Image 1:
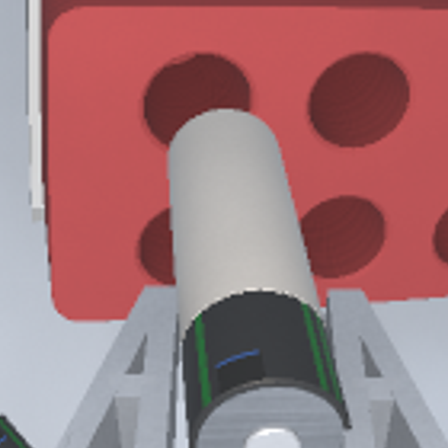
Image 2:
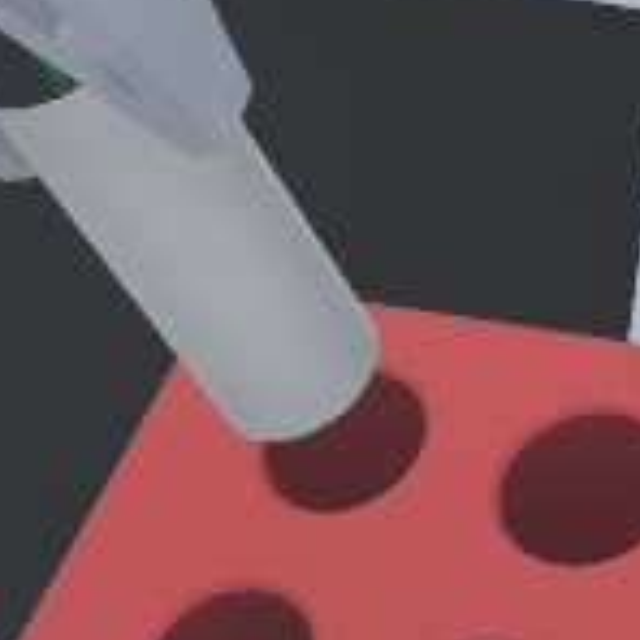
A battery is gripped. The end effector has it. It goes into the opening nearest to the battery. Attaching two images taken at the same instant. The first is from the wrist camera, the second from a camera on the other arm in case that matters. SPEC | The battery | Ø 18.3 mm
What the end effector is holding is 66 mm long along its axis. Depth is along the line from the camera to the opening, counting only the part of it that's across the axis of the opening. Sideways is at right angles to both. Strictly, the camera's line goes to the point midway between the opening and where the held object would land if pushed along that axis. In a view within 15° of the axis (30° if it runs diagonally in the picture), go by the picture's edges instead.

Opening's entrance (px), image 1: (198, 106)
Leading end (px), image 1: (223, 158)
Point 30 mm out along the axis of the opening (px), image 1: (232, 196)
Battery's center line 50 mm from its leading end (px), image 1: (256, 357)
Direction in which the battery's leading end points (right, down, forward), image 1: [-0.17, -0.50, 0.85]
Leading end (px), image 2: (301, 373)
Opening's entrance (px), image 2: (341, 435)
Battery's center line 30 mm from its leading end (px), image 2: (162, 178)
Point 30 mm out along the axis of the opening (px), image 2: (242, 263)
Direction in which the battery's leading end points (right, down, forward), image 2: [0.43, 0.58, 0.69]
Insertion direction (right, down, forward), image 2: [0.34, 0.56, 0.76]
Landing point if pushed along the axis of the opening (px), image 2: (347, 453)
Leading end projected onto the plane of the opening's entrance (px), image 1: (208, 117)
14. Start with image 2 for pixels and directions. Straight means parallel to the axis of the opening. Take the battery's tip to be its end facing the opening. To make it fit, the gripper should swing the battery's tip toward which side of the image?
Left
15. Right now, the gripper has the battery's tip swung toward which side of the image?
Right
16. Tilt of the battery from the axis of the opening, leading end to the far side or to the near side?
Near side
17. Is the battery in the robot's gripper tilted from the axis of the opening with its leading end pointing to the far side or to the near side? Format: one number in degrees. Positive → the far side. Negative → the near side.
-5.0
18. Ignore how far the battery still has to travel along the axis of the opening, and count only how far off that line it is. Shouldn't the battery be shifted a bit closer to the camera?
No
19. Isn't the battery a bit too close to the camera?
Yes
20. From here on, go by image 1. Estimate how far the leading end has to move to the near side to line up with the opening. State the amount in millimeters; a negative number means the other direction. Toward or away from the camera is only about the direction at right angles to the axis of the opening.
2.6
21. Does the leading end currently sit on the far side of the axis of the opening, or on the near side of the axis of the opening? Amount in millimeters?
Far side, 2.6 mm
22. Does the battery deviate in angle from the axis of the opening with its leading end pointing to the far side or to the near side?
Far side
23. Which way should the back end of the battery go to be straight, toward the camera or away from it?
Away from the camera, by 2.6°.
